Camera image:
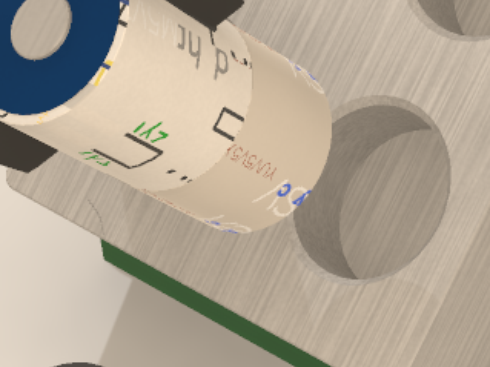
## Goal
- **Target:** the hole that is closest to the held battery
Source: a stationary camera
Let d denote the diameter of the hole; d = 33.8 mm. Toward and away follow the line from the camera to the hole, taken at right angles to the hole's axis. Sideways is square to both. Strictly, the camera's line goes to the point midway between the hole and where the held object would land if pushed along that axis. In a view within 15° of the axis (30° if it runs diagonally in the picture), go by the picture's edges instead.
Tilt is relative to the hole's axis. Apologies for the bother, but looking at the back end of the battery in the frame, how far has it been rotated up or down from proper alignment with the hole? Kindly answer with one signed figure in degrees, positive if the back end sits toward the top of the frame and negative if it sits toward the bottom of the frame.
+2°
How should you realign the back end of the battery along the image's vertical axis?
Tilt it down
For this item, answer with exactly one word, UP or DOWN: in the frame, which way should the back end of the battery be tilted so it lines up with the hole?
DOWN
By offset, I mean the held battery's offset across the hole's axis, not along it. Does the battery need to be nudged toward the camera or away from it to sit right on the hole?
Toward it
